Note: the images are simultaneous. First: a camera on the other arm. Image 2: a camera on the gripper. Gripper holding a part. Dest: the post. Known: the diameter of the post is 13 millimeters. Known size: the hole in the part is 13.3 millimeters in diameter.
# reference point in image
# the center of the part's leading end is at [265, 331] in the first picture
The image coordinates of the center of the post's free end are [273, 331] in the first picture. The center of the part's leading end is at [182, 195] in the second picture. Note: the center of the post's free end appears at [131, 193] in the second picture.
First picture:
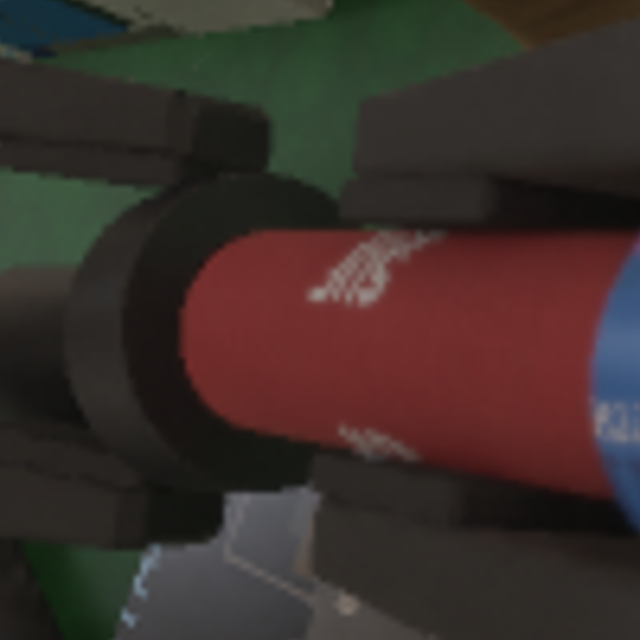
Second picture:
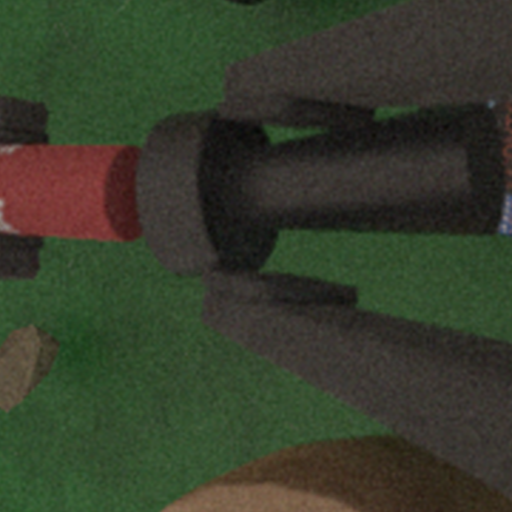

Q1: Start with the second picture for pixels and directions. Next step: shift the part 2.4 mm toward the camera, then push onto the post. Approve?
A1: No. Tilt the part's back end 6° down in the image and 2° away from the camera, pivoting on its leading end. Then make that move, and slide it straight on.
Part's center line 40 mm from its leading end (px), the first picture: [43, 358]
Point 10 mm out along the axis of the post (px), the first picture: [212, 325]
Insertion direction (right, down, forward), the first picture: [0.36, 0.01, -0.93]
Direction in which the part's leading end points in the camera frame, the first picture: [0.41, -0.09, -0.91]
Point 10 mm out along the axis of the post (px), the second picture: [195, 195]
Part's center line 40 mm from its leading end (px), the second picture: [474, 167]
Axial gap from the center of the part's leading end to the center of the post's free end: 6.5 mm
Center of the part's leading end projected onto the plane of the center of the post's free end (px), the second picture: [141, 194]
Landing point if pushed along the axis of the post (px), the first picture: [307, 335]

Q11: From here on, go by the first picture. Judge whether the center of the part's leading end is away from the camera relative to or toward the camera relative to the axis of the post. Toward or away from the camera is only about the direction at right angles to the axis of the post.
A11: Away

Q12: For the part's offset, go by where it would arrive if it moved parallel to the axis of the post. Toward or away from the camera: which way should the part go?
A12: Toward the camera
